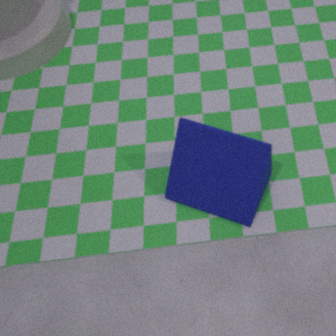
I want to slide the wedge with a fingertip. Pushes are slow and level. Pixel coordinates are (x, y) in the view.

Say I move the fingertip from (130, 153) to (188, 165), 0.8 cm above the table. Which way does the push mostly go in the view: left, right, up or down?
right

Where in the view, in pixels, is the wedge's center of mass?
(220, 169)

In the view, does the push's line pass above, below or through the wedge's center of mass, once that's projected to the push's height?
Through it

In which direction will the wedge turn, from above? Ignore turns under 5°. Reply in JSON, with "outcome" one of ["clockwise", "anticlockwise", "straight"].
{"outcome": "straight"}
